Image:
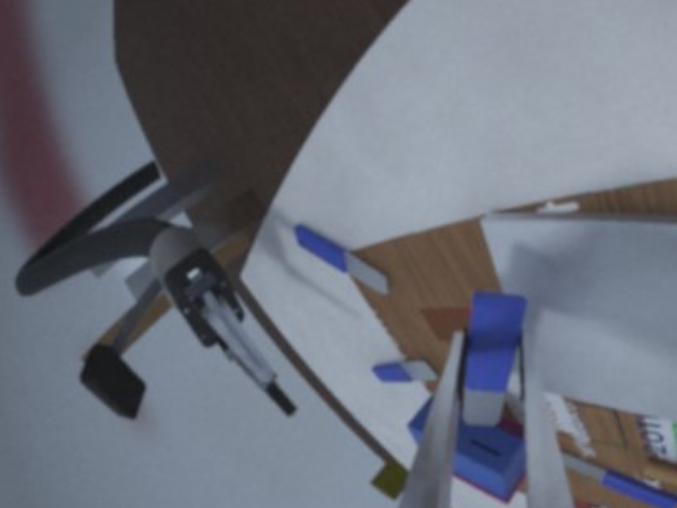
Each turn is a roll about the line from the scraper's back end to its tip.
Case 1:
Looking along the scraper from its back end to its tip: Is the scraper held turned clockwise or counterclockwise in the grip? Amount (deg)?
0°

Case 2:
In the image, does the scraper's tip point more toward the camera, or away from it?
away

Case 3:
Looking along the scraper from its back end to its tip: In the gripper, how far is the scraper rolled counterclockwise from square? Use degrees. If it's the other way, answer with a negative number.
0
